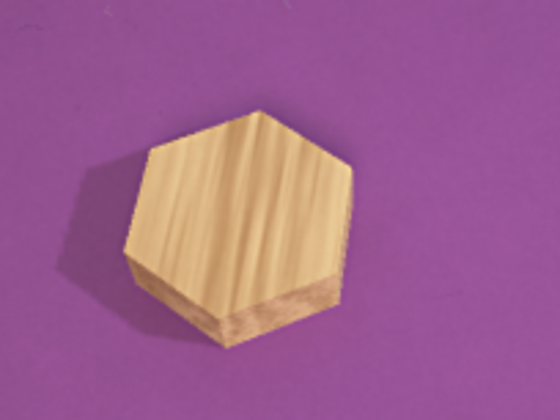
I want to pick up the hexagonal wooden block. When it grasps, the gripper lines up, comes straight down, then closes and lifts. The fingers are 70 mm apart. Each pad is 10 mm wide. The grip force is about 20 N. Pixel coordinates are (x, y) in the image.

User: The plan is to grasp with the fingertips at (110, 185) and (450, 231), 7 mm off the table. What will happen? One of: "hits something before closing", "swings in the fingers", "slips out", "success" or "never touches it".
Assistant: success
